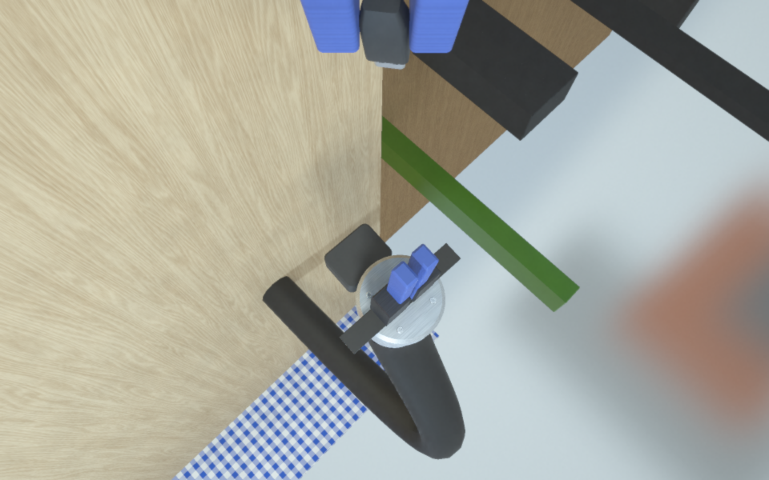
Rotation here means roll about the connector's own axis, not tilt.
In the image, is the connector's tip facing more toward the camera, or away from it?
Away
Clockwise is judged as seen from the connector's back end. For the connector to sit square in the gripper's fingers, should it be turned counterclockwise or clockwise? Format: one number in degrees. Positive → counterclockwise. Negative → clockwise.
9
